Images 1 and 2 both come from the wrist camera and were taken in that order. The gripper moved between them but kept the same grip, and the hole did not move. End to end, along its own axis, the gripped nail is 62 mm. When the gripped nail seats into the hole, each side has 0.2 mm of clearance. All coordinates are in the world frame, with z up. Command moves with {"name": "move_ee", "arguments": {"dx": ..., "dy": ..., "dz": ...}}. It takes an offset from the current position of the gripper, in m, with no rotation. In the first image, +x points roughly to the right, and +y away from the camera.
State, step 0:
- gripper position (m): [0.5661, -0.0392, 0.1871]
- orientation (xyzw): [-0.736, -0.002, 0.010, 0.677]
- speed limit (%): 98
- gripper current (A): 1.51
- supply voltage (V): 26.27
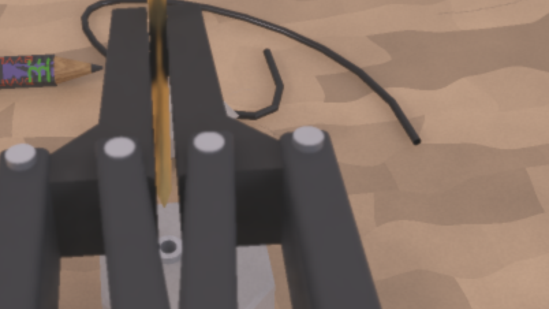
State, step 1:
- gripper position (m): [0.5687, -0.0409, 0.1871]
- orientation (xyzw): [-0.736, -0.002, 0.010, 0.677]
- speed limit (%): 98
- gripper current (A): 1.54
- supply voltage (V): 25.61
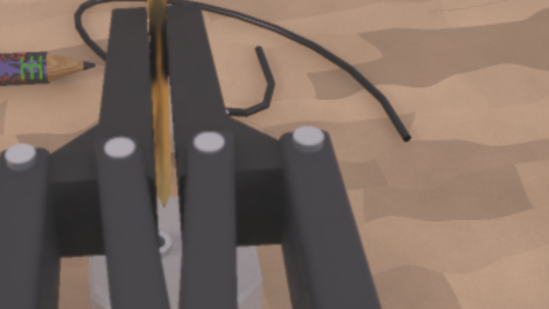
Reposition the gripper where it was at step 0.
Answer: {"name": "move_ee", "arguments": {"dx": -0.0026, "dy": 0.0017, "dz": 0.0000}}
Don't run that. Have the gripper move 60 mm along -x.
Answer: {"name": "move_ee", "arguments": {"dx": -0.0600, "dy": 0.0000, "dz": 0.0000}}
